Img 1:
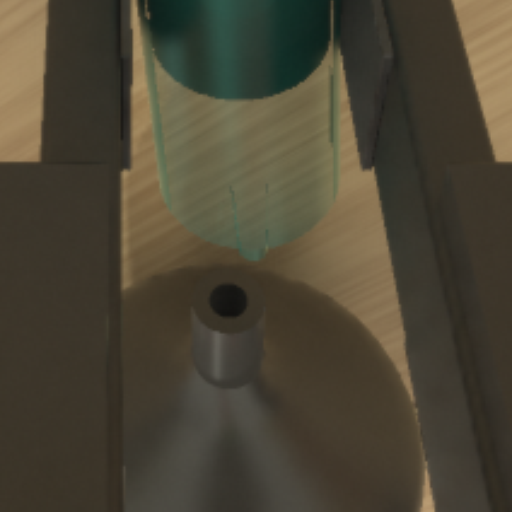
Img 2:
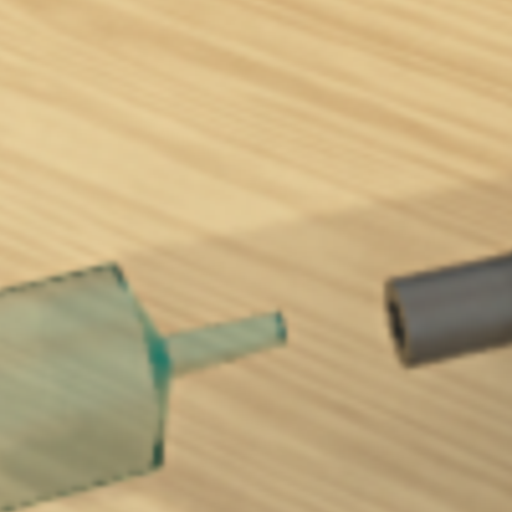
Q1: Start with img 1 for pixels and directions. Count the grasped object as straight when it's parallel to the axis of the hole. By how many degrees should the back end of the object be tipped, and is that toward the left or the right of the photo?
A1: 3.2°, toward the right.
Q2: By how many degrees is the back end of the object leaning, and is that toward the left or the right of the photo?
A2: 3.2°, toward the left.
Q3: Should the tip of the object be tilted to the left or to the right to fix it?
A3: The tip should be tilted to the left.
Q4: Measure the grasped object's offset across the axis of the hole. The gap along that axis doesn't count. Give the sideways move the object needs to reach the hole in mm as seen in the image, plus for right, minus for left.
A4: -3 mm
